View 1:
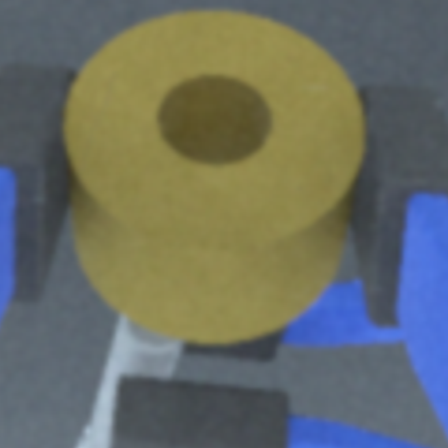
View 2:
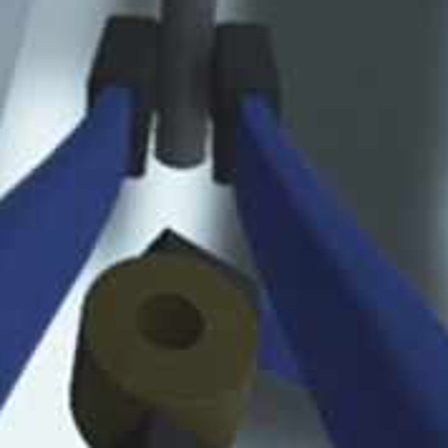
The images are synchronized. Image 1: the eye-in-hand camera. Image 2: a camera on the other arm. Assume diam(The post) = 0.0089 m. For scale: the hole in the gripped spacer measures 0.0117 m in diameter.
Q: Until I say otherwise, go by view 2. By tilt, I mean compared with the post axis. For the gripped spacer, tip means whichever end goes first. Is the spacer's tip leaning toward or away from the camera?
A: It's leaning toward the camera.
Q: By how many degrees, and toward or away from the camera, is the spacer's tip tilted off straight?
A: 8.2 degrees, toward the camera.
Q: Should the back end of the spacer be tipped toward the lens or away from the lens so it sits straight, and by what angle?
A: Toward the lens, 8.2°
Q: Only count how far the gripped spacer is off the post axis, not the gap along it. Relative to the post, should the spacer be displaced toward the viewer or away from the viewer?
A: Away from the viewer
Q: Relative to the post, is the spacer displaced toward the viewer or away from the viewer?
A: Toward the viewer
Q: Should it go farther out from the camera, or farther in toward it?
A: Farther out from the camera, 2.2 mm.
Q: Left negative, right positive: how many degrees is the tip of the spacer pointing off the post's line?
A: 6.4°
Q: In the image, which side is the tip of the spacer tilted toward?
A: Right
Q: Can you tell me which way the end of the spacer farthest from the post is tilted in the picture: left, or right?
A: Left
